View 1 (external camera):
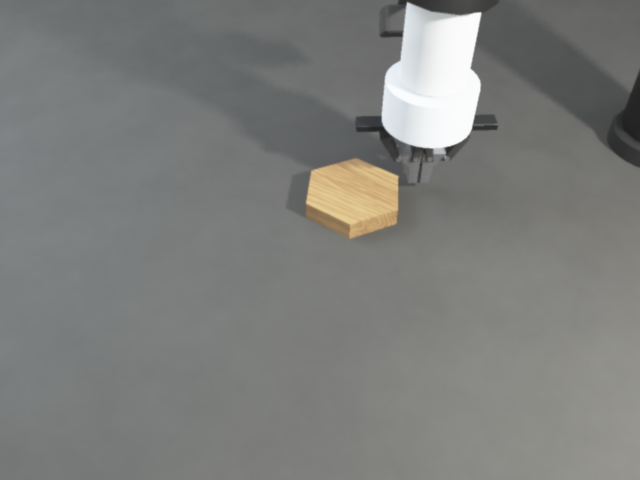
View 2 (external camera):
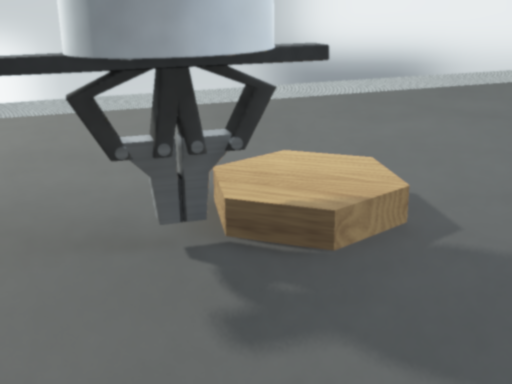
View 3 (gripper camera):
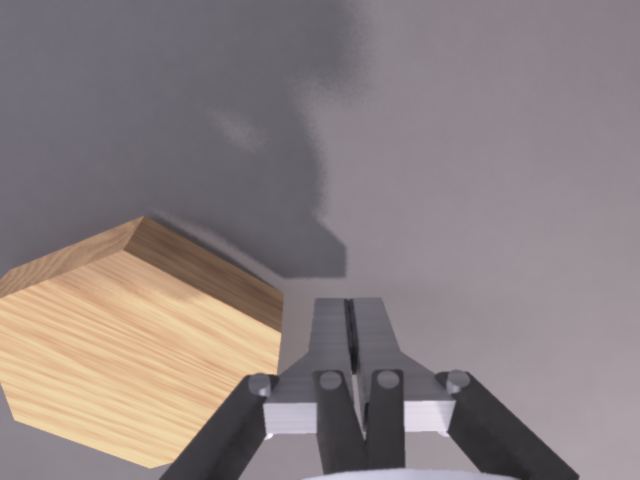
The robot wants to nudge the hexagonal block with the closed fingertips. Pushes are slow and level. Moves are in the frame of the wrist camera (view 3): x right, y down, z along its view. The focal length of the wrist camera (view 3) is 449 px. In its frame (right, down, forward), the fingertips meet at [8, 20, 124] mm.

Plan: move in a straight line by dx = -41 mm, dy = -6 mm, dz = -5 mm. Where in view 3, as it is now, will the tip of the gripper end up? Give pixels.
[193, 293]

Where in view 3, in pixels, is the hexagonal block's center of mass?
[147, 357]

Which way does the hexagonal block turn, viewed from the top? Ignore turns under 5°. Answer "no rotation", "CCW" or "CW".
CCW
